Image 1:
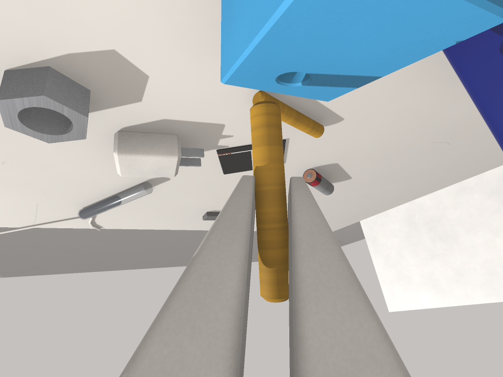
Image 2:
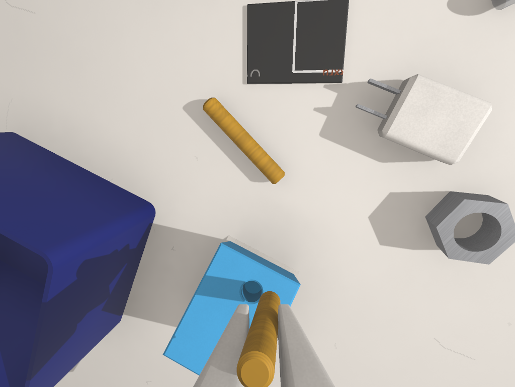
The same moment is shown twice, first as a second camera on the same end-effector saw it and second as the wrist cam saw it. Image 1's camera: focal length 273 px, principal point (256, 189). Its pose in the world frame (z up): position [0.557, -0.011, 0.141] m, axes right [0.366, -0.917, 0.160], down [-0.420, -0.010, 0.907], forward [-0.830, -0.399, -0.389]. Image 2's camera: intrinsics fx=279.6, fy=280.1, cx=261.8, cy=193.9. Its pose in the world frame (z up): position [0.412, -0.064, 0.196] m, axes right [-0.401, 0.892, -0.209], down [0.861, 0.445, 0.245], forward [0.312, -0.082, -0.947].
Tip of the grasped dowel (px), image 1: (264, 105)
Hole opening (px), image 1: (293, 79)
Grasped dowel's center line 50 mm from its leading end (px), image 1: (274, 260)
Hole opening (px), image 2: (251, 291)
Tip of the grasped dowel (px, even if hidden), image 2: (270, 301)
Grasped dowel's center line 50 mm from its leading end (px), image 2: (259, 351)
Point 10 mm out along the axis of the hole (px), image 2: (250, 296)
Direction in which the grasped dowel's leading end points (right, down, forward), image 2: [0.09, 0.08, 0.99]
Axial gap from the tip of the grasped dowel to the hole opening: 9.2 mm
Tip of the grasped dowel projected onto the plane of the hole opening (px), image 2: (269, 296)
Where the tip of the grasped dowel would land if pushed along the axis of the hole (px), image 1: (265, 77)
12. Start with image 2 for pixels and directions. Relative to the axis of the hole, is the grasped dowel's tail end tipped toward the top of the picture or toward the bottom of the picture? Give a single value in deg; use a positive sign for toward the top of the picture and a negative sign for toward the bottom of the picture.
-4
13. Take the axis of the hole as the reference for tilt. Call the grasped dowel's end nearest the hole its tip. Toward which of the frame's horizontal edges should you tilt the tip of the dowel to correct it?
Toward the bottom edge
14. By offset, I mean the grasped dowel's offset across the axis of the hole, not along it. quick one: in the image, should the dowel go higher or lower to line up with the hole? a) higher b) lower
a
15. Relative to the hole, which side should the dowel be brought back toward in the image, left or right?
Left
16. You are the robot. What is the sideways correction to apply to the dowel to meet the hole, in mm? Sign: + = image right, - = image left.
-9.4 mm
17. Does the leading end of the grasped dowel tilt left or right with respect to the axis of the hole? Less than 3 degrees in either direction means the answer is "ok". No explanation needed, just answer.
Right
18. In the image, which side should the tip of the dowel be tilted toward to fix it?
Left
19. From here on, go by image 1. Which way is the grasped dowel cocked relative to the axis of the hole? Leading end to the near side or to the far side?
Far side
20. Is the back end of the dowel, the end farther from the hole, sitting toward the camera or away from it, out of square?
Toward the camera
